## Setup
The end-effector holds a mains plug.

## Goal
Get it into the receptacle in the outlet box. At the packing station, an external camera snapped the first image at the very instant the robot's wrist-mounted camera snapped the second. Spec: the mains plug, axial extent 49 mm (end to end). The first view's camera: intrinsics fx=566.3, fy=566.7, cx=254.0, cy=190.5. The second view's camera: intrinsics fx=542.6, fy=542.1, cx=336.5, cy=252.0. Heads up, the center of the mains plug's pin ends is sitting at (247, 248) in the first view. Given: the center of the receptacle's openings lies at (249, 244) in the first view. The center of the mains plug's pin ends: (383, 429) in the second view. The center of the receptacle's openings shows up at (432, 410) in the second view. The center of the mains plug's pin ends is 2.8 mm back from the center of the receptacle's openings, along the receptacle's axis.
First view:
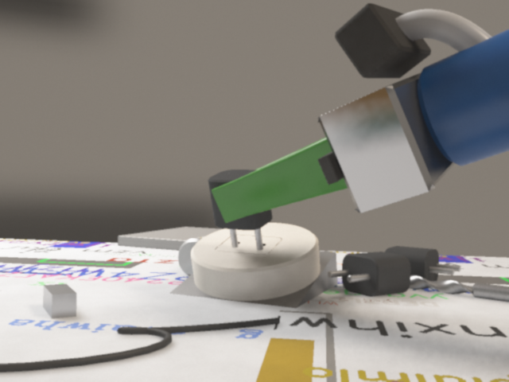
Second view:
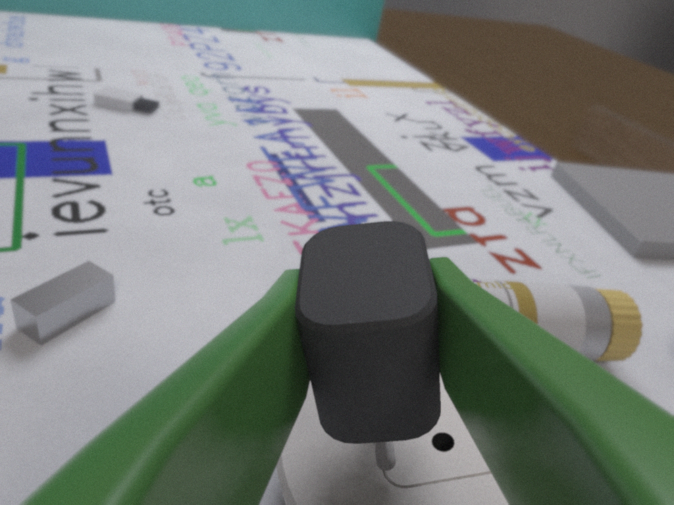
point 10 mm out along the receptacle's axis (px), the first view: (247, 230)
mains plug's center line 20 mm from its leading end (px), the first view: (243, 219)
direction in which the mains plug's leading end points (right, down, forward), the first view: [0.13, 0.95, 0.27]
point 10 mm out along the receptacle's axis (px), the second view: (432, 384)
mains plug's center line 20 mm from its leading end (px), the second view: (376, 372)
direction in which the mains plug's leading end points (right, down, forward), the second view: [0.13, 0.82, 0.55]
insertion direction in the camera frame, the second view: [0.11, 0.81, 0.58]
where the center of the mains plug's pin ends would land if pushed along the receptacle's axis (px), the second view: (384, 436)
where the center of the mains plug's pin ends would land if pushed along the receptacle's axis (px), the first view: (247, 252)
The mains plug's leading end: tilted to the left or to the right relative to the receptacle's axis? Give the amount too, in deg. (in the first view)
right, 2 degrees
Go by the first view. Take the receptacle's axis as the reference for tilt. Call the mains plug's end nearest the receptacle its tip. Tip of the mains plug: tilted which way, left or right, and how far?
2° to the right
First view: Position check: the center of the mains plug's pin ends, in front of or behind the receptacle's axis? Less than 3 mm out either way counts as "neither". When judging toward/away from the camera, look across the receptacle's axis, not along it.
in front
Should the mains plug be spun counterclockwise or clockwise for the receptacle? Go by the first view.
Counterclockwise
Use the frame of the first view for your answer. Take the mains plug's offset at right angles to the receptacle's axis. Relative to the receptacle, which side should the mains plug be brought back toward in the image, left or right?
Right
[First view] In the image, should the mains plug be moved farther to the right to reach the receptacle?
Yes
